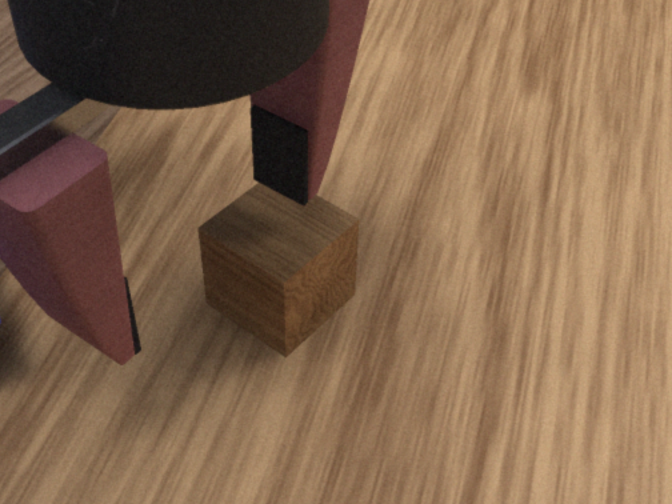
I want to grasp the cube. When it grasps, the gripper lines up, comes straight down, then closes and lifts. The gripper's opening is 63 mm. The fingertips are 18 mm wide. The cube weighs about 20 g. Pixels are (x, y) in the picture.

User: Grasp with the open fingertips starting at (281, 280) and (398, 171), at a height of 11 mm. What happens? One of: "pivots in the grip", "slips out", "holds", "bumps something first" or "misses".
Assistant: bumps something first
